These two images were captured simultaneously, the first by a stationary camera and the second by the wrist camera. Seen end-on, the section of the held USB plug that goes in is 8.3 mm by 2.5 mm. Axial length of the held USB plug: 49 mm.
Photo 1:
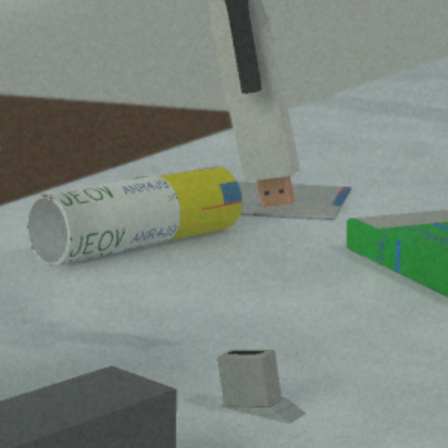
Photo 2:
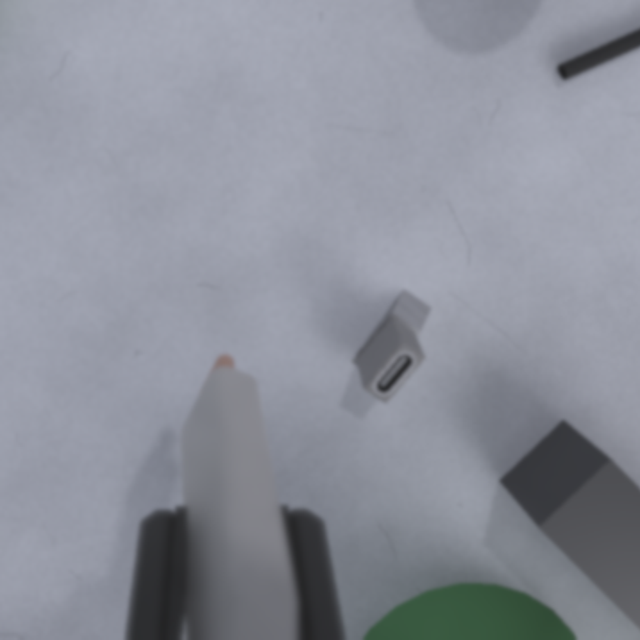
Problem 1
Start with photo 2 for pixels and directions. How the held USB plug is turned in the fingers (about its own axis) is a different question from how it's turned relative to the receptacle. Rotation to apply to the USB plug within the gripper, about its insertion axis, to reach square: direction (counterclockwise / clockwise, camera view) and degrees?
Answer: counterclockwise, 25°

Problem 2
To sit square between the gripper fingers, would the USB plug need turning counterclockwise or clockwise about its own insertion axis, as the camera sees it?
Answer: Counterclockwise

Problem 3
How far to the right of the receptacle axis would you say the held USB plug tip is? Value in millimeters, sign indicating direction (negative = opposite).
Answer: -27.5

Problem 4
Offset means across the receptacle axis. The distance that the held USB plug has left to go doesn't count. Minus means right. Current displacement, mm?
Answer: 27.5 mm

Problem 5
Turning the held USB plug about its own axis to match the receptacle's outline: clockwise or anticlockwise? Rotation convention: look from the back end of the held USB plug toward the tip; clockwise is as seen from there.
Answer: Clockwise

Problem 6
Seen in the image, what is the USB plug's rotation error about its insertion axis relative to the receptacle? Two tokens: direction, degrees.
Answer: anticlockwise 10

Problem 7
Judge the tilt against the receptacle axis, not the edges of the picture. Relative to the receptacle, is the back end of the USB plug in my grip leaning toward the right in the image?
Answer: Yes

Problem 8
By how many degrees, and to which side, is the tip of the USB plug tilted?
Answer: 5° to the left

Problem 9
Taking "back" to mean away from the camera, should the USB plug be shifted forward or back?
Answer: back

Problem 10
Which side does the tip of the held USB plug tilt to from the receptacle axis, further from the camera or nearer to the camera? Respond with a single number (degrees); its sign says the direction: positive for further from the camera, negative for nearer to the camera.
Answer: -5

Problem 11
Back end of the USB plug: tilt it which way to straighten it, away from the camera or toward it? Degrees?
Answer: Toward the camera, 5°
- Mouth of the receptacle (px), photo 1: (245, 352)
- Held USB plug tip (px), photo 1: (278, 204)
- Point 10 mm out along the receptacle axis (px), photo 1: (239, 304)
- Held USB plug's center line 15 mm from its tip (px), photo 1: (265, 141)
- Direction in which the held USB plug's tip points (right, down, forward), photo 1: [0.20, 0.97, 0.14]
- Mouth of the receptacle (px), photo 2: (394, 373)
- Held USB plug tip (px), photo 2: (216, 377)
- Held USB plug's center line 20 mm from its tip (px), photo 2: (225, 471)
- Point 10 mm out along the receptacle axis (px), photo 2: (404, 403)
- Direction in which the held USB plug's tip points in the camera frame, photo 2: [-0.06, -0.33, 0.94]
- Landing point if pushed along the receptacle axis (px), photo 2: (224, 304)
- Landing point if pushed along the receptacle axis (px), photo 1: (294, 315)

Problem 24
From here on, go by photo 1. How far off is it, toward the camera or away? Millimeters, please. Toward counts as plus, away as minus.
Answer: -30.0 mm

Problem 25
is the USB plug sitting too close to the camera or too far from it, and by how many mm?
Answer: too far from the camera, 30.0 mm
